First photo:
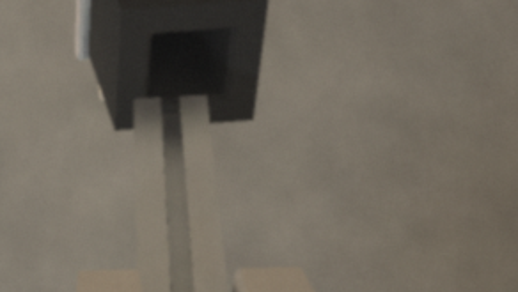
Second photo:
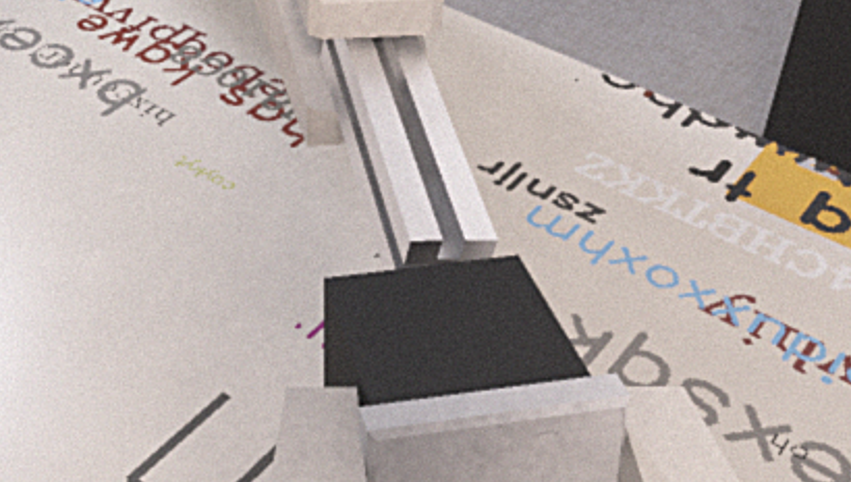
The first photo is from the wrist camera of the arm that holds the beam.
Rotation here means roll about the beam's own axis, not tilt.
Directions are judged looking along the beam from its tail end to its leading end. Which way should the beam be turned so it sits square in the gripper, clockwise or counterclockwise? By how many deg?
Clockwise, 7°
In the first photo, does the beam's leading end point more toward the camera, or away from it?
Away
